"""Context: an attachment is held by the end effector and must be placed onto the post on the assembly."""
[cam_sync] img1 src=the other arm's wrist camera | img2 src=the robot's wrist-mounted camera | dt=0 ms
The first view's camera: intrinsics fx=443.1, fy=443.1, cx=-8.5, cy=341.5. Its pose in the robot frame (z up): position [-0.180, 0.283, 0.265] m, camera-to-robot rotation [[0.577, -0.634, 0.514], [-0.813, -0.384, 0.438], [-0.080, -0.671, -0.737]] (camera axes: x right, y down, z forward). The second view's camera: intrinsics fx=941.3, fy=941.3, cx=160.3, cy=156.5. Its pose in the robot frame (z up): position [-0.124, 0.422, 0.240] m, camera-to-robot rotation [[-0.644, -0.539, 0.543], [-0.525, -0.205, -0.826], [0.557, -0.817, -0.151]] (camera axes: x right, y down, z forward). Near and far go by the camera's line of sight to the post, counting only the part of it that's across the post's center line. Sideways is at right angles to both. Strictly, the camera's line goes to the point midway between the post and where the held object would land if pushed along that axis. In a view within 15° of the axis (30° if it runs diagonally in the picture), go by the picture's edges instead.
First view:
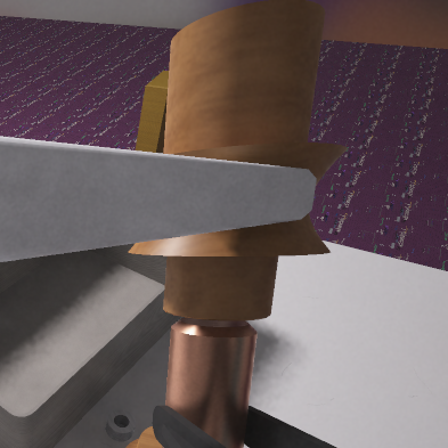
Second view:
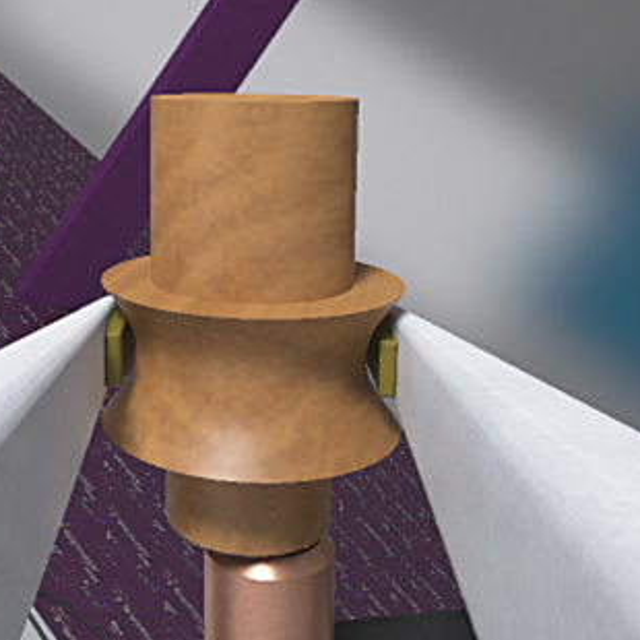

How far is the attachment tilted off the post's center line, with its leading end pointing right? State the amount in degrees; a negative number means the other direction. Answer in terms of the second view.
-1

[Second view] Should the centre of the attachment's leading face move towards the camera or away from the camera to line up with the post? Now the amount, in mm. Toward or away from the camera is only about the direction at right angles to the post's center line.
1.3 mm towards

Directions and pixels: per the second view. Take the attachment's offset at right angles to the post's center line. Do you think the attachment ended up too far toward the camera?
No

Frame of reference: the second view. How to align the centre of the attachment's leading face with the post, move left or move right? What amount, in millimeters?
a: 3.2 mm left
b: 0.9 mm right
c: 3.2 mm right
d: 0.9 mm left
c

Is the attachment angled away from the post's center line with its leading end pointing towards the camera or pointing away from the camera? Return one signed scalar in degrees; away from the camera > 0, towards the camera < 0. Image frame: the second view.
0
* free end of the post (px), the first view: [213, 321]
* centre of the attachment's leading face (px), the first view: [214, 311]
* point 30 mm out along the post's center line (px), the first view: [225, 193]
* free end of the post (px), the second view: [269, 531]
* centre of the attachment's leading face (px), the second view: [247, 514]
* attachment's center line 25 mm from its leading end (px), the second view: [250, 350]
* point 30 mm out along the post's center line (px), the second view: [270, 331]
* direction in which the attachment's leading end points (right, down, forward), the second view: [-0.01, 0.99, 0.10]
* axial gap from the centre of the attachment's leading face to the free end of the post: 1.8 mm
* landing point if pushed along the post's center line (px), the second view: [247, 526]
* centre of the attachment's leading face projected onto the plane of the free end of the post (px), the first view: [213, 318]
